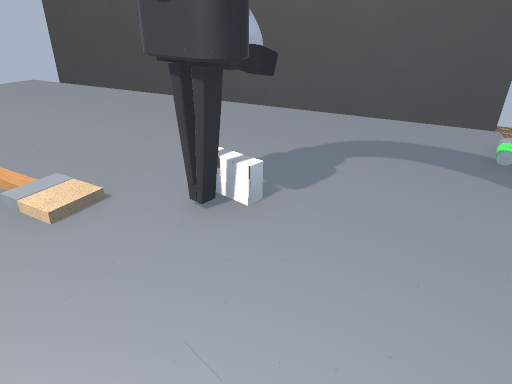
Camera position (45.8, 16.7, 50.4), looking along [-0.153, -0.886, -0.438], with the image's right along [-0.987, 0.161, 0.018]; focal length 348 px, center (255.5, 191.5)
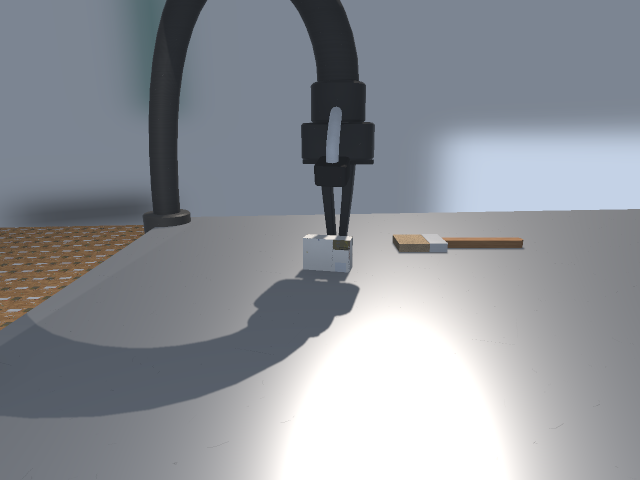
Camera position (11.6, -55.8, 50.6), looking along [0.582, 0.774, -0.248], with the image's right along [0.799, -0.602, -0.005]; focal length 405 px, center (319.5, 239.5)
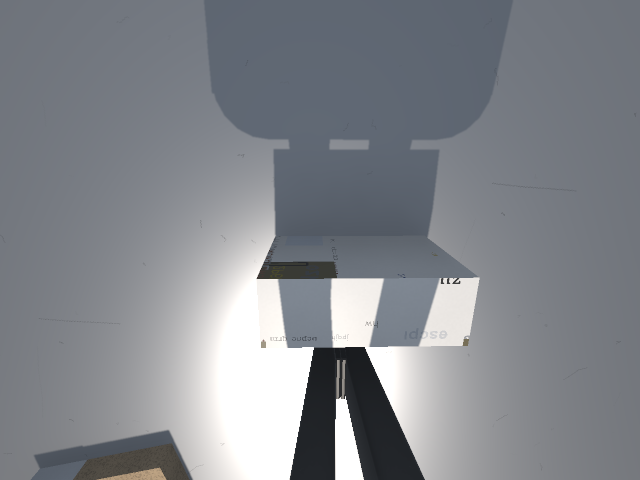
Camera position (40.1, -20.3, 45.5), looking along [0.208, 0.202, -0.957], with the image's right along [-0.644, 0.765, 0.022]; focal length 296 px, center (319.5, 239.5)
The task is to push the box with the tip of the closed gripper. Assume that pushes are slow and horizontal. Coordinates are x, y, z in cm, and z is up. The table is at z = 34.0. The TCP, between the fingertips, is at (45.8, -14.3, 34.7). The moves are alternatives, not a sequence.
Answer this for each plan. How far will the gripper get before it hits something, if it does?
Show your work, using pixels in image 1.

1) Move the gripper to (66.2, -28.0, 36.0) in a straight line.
Path of the gripper's tip: (202, 198) to (30, 148)
Height above the table: 0.7 cm to 2.0 cm
Nothing is in the way.
Answer: All the way

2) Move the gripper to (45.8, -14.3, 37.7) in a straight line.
Path of the gripper's tip: (202, 198) to (201, 170)
Height above the table: 0.7 cm to 3.7 cm
Nothing is in the way.
Answer: All the way

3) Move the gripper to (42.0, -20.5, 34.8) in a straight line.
Path of the gripper's tip: (202, 198) to (233, 171)
Height above the table: 0.7 cm to 0.8 cm
After 2.1 cm, a finger hits the box at (210, 153).
Answer: About 2.1 cm
